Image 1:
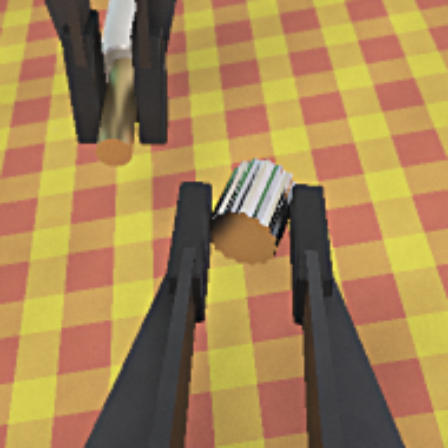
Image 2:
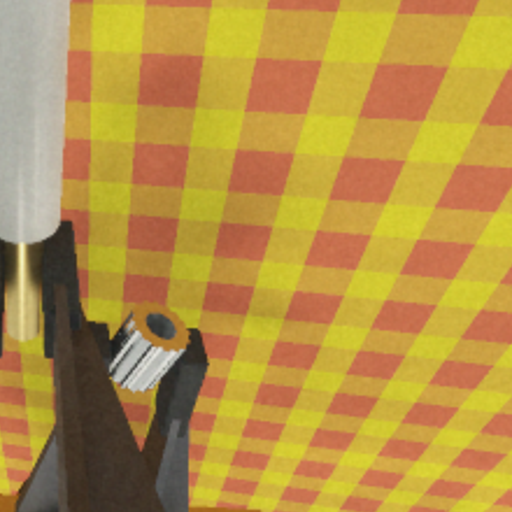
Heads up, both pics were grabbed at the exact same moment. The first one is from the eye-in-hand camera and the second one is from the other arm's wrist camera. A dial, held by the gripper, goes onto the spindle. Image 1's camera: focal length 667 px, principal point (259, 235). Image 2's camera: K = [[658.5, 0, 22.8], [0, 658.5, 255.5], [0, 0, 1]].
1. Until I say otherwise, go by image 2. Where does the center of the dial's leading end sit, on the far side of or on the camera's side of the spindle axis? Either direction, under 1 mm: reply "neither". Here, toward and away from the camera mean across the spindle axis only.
Far side
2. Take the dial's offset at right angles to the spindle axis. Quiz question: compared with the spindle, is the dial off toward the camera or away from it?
Away from it
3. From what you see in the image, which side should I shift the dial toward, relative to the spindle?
The left
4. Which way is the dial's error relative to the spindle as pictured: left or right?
Right
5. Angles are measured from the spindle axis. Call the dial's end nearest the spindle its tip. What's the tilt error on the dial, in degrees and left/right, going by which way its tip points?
20.1° right
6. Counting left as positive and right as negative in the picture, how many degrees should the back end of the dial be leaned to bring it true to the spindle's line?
-20.1°
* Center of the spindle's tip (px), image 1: (114, 153)
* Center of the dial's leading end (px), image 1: (264, 186)
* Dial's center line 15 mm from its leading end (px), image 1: (244, 230)
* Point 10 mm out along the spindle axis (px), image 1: (109, 182)
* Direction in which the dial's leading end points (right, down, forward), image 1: [0.29, -0.69, 0.66]
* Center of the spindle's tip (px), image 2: (23, 327)
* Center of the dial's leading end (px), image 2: (161, 325)
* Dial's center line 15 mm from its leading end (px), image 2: (133, 360)
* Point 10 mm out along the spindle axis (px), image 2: (23, 353)
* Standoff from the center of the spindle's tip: 5.4 mm
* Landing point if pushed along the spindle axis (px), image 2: (164, 311)
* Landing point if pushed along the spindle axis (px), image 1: (263, 170)
